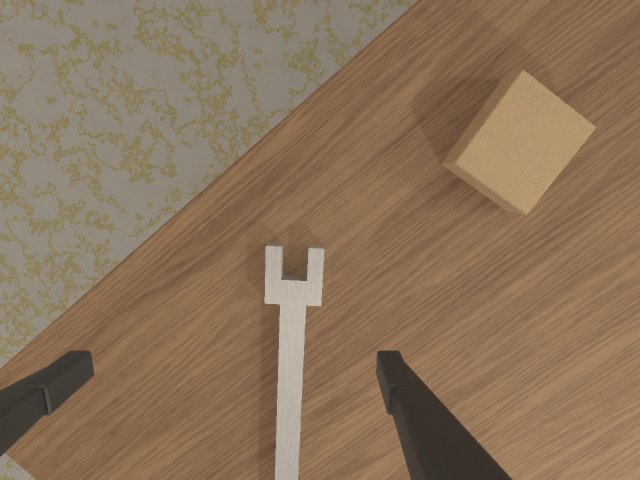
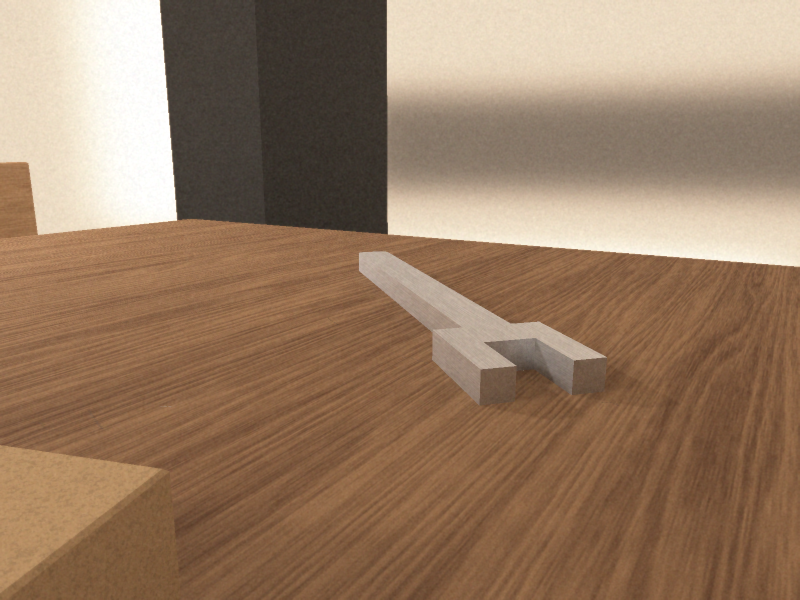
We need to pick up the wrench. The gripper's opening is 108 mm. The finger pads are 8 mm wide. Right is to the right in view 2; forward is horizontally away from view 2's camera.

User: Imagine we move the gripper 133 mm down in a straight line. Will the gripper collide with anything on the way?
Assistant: No.
